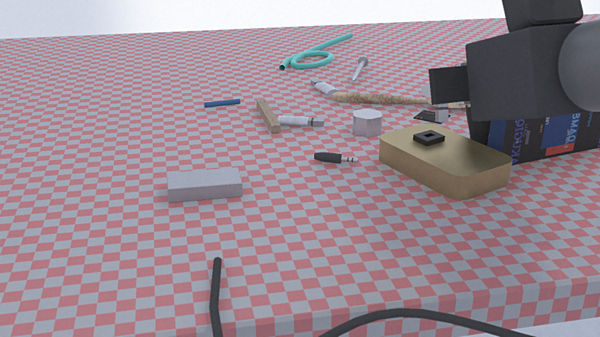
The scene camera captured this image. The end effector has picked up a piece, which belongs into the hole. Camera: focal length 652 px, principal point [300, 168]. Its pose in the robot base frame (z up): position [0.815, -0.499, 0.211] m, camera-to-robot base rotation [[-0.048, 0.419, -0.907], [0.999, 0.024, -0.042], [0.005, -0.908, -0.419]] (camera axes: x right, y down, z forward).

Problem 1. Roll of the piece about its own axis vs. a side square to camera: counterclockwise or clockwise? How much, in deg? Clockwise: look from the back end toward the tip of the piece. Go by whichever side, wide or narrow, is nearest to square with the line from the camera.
Hard to tell from this view: somewhere between 10 degrees counterclockwise and 51 degrees counterclockwise. A closer look or another angle would help.
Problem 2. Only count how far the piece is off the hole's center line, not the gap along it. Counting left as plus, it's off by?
-8.4 mm
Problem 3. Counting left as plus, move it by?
8.4 mm
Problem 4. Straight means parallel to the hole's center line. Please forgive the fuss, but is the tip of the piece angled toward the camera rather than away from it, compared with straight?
Yes
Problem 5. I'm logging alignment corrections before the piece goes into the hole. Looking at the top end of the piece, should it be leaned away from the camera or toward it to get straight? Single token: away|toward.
toward
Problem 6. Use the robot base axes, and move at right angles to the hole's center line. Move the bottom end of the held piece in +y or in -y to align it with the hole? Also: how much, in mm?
8.4 mm -y
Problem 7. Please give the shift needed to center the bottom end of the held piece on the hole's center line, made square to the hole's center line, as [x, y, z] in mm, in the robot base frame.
[-0.5, -8.4, 0.0]
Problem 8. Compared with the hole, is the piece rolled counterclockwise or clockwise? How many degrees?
Can't tell exactly from this view: somewhere between 27 degrees clockwise and 15 degrees counterclockwise. A closer look or another angle would help.
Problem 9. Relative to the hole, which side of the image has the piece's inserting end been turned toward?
Right
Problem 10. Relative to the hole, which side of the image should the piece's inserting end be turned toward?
Left
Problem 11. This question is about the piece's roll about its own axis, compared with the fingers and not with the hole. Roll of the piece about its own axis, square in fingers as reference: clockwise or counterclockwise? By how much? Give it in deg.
Unclear from this view: somewhere between 10 degrees clockwise and 32 degrees counterclockwise. I'd look again from closer, or from another side.
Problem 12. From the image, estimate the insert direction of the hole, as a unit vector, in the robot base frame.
[0.00, 0.00, -1.00]
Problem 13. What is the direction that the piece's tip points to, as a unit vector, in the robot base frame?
[0.27, 0.04, -0.96]
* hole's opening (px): [429, 135]
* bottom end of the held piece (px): [441, 121]
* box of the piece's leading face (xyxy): [435, 121, 447, 122]
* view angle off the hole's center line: 69 degrees
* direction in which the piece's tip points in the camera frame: [0.02, 0.99, 0.16]
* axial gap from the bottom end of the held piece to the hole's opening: 11.6 mm
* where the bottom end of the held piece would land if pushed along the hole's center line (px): [440, 135]
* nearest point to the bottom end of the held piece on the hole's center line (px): [430, 121]
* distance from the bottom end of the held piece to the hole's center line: 8.4 mm
